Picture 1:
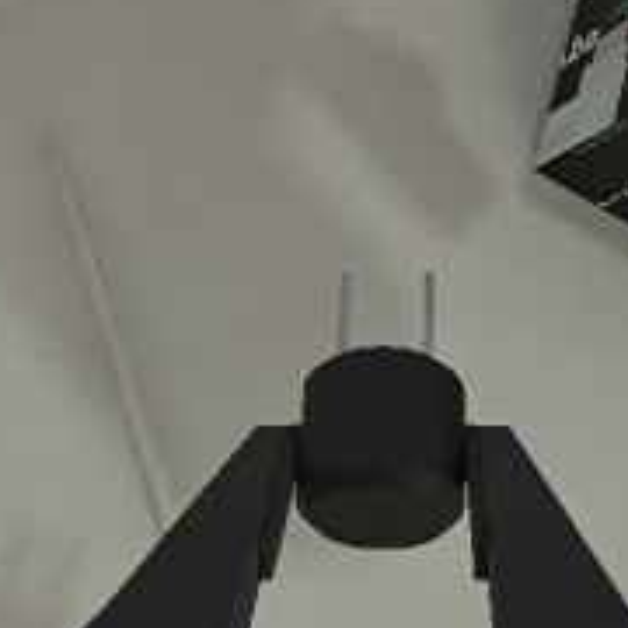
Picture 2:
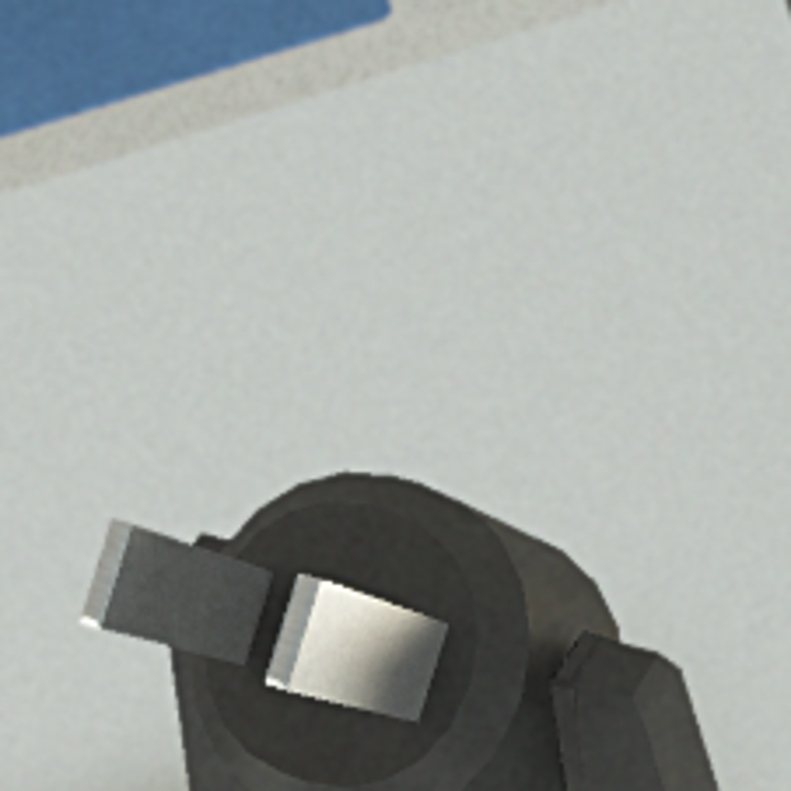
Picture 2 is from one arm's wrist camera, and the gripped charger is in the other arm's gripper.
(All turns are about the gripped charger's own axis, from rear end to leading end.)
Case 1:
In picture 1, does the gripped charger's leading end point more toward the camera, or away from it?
away

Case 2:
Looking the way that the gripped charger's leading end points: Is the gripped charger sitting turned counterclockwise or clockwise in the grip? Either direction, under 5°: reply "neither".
neither
